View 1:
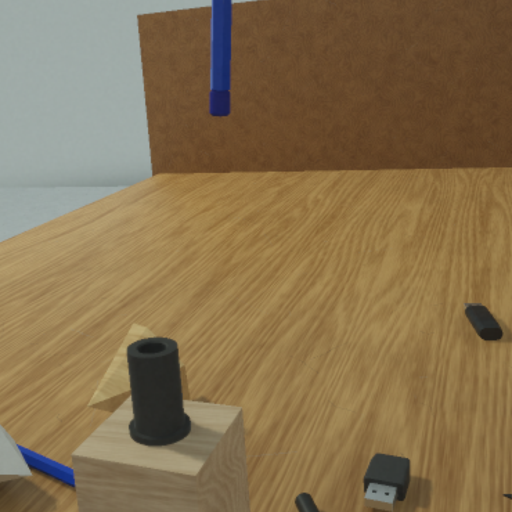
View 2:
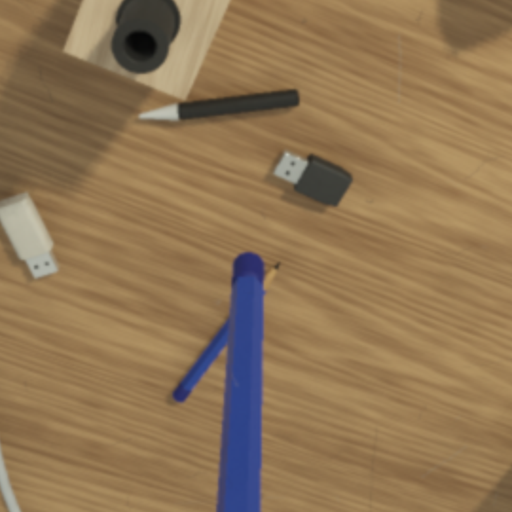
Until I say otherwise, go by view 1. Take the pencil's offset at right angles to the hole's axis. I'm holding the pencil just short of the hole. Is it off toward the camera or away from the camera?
It's off away from the camera.
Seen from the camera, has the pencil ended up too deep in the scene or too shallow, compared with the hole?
Too deep
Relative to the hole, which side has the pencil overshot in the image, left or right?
Right
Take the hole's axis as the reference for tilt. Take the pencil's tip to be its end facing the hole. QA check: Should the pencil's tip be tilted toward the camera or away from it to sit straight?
The tip should be tilted 2.6° toward the camera.
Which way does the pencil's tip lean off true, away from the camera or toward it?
Away
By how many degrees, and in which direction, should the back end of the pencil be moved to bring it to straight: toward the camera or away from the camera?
2.6°, away from the camera
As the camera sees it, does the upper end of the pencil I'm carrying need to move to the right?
No
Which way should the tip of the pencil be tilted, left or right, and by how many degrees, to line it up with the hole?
Right, 5.2 degrees
